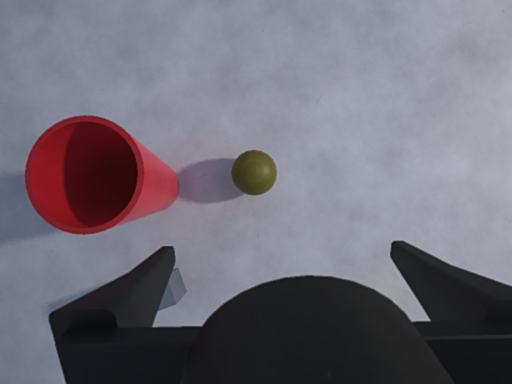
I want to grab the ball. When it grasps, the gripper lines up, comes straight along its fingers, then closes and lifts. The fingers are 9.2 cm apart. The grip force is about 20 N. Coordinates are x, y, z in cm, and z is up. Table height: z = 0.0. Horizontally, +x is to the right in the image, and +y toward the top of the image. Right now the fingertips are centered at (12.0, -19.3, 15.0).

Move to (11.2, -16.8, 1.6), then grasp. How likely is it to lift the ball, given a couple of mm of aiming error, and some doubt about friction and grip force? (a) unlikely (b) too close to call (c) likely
a
